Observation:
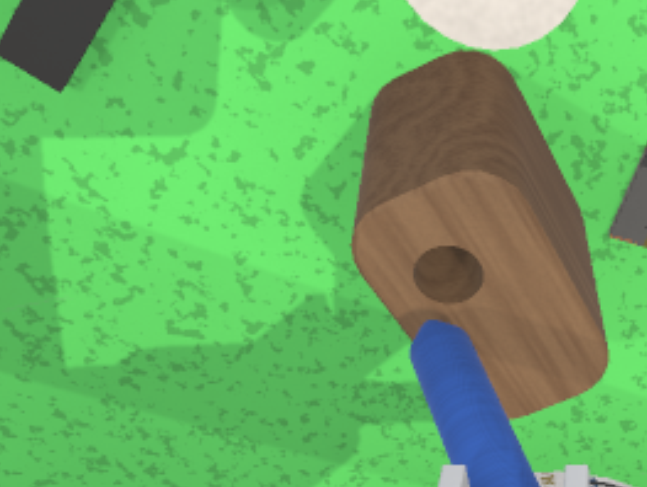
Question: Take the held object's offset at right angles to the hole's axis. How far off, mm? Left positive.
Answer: 3 mm

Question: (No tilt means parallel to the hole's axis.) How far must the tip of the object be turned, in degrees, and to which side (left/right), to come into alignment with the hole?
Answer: 15 degrees, right

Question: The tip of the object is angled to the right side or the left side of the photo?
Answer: It is angled to the left side.

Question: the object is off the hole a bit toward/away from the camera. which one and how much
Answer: away, 8 mm

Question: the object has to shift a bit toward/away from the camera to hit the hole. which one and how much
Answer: toward, 8 mm

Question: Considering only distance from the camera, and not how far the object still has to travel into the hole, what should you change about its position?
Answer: Move it closer to the camera
